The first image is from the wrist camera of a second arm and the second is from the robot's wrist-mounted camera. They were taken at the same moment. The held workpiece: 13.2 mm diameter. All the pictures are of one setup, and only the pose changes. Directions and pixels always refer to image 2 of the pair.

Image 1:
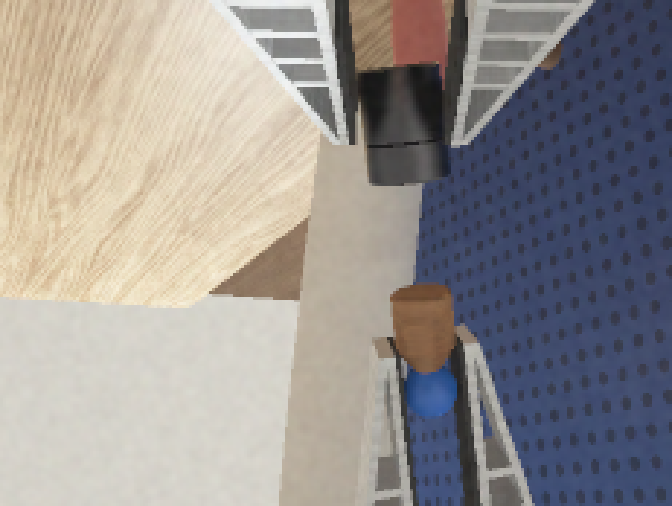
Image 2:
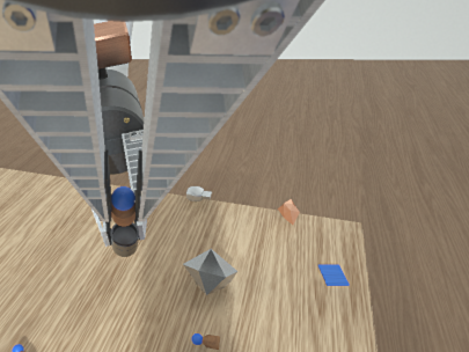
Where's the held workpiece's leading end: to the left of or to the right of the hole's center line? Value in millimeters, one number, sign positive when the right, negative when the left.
-0.7
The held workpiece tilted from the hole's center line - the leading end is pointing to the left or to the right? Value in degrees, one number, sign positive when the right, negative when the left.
+0.5
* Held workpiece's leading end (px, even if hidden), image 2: (123,215)
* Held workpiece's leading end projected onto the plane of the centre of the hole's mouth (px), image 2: (123,230)
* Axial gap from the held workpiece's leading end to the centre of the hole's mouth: 24.3 mm

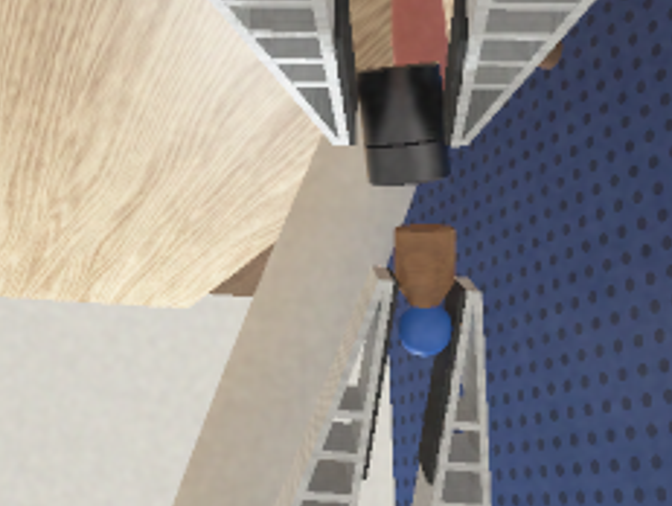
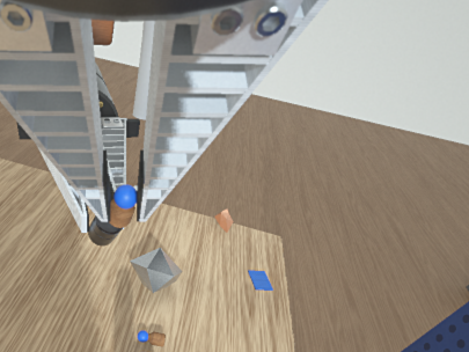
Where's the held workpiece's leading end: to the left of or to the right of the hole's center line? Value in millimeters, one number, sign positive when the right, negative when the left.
+2.4
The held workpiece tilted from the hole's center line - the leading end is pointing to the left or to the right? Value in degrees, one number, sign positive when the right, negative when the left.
+6.8
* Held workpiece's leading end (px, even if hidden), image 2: (119,217)
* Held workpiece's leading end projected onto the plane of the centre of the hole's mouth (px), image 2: (114,224)
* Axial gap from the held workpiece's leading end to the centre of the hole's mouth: 11.2 mm
